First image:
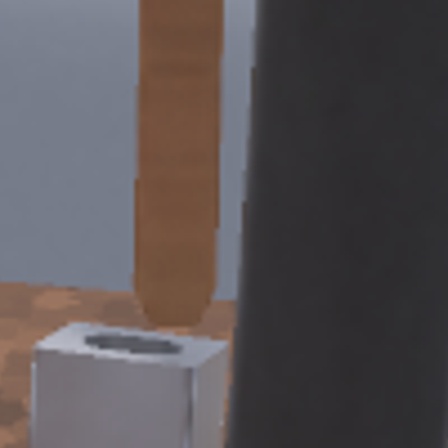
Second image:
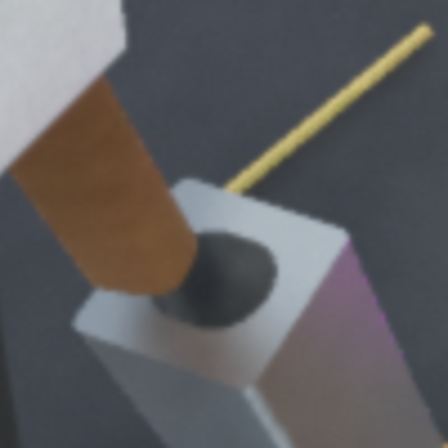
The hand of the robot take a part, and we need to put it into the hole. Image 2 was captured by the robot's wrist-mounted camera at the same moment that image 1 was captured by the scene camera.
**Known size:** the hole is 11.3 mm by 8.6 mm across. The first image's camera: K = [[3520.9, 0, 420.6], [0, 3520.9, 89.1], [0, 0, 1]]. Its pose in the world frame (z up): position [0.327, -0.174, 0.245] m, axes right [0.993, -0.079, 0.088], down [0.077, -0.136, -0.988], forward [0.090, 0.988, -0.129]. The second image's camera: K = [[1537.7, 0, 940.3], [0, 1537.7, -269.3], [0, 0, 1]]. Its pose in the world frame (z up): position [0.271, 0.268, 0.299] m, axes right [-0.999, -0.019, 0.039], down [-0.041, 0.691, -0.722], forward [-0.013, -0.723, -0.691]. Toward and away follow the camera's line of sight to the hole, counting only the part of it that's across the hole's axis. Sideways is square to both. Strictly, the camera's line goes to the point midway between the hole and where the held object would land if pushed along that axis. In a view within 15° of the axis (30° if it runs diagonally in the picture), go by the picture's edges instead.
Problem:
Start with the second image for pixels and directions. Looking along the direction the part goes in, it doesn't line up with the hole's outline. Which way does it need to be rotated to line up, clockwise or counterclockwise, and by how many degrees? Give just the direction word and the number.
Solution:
clockwise 20

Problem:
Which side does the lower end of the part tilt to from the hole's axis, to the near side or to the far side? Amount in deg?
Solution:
4° to the far side

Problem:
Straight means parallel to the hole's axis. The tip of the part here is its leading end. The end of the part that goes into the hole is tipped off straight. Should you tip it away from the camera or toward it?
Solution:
toward
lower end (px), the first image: (174, 324)
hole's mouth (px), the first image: (132, 344)
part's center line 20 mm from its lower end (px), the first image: (178, 141)
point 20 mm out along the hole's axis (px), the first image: (147, 163)
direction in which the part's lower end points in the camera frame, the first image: [-0.03, 1.00, 0.09]
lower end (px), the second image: (153, 274)
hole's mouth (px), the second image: (213, 278)
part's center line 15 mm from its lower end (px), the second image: (102, 195)
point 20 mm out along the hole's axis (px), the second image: (142, 161)
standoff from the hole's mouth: 2.4 mm
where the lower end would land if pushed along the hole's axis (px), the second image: (161, 287)
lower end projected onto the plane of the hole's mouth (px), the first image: (172, 345)

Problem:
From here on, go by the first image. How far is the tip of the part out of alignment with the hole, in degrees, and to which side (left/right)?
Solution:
3 degrees, right

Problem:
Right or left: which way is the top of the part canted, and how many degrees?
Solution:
Left, 3 degrees

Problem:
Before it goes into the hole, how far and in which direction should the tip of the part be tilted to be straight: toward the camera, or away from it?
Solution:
3° away from the camera
